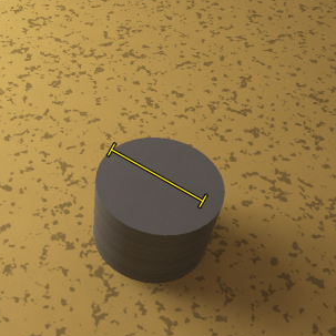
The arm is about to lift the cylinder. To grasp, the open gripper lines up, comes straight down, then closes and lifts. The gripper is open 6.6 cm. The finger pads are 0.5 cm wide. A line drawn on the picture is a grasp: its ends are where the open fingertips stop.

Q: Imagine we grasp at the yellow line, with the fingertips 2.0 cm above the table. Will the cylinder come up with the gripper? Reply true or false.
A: false
